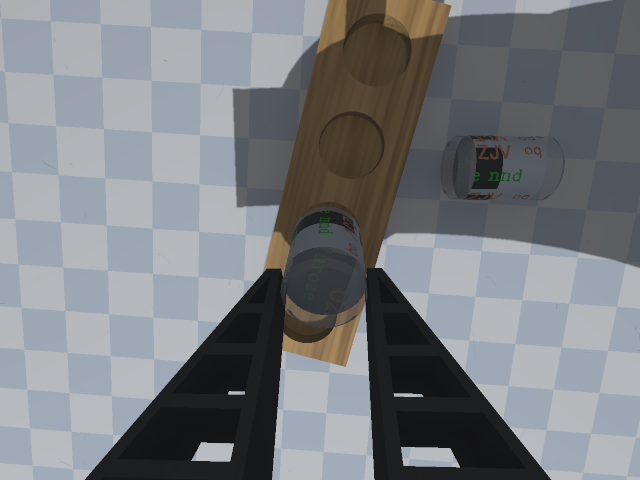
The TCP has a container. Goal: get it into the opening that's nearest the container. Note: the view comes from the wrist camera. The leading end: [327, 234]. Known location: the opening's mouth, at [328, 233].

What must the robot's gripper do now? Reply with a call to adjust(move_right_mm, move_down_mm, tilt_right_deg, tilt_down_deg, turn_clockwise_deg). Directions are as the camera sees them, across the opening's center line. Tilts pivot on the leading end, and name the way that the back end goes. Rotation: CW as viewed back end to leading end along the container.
adjust(0.4, 1.3, 1, -20, 0)
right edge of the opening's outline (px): [359, 233]
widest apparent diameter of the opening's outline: 63 px
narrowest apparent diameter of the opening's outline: 62 px
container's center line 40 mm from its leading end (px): [323, 298]
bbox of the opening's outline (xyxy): [296, 201, 359, 263]
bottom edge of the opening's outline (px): [328, 264]
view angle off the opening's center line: 8 degrees
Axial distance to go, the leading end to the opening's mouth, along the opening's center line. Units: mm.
Unclear when looking along the axis: about 9 to 26 mm. A look from the side would settle it.
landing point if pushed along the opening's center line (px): [327, 230]
